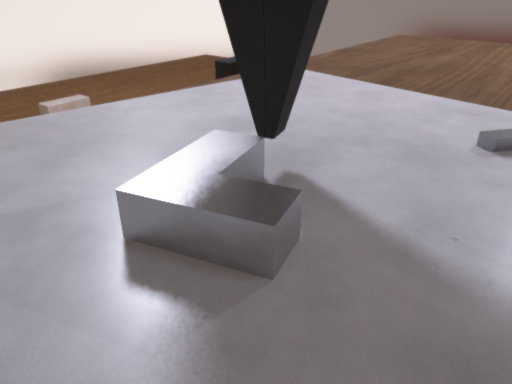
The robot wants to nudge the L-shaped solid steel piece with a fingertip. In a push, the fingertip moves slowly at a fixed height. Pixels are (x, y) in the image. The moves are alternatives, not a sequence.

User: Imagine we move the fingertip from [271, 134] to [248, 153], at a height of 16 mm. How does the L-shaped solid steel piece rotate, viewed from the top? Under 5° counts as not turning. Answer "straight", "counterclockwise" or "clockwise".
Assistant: straight

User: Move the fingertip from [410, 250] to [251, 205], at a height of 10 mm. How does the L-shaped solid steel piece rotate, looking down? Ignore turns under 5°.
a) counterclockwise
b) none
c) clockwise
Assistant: b

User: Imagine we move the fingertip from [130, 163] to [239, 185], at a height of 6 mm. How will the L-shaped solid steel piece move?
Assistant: It slides, and turns clockwise by about 25° (seen from above).

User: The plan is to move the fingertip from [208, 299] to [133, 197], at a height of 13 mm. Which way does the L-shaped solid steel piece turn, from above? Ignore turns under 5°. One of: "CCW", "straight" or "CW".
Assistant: CW

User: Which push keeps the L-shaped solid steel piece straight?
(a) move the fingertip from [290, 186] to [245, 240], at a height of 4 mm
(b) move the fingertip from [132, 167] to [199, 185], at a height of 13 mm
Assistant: (b)

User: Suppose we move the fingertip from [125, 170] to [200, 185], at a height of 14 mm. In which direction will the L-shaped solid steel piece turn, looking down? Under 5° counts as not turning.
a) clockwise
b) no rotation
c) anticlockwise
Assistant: b

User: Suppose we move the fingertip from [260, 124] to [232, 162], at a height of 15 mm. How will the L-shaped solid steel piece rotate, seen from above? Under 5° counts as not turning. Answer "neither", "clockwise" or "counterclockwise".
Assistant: neither

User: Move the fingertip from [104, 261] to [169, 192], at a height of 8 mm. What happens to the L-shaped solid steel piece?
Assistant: It slides, and turns clockwise by about 25° (seen from above).

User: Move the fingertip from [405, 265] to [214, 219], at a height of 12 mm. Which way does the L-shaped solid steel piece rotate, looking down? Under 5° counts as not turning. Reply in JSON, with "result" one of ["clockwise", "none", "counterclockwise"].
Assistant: {"result": "clockwise"}

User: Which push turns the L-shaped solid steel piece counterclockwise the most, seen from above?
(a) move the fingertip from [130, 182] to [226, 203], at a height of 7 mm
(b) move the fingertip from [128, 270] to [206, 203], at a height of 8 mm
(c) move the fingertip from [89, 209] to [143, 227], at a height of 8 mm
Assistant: (c)
